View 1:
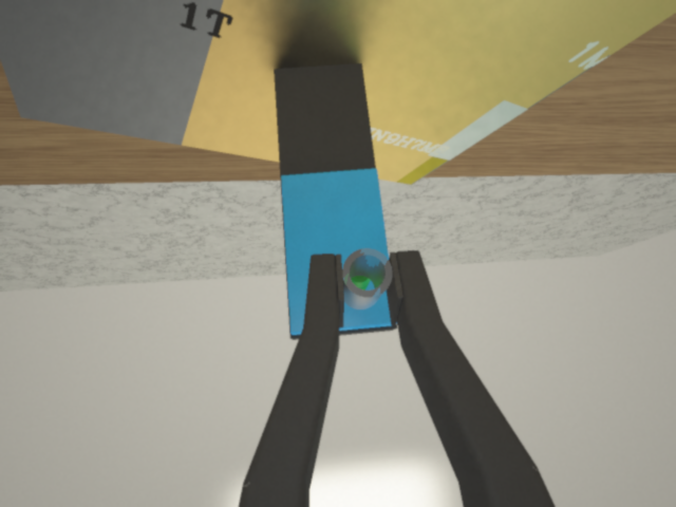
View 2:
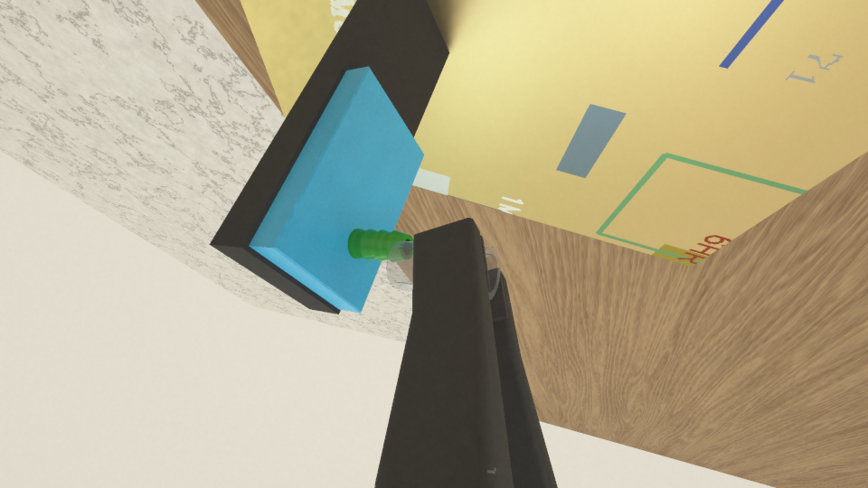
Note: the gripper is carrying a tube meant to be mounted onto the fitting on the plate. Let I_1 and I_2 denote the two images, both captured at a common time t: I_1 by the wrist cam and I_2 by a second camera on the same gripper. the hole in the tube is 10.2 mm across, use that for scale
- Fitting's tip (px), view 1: [359, 272]
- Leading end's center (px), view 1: [360, 289]
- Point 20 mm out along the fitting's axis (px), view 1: [364, 258]
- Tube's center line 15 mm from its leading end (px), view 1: [363, 281]
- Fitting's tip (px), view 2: [407, 247]
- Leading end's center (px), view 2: [400, 265]
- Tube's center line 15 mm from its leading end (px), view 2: [445, 269]
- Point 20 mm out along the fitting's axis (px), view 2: [468, 251]
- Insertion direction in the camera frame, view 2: [-0.86, -0.05, 0.50]
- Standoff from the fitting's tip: 0.02 cm
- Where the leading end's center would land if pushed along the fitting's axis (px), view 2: [399, 265]
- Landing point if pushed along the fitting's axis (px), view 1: [359, 289]

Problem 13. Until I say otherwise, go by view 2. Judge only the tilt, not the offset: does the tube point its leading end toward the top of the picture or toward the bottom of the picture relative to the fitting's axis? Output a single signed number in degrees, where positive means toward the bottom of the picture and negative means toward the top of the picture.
0

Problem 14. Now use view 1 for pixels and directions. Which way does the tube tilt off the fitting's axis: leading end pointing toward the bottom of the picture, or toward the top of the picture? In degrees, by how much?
0 degrees

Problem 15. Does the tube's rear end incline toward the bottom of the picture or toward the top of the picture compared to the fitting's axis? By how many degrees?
0 degrees
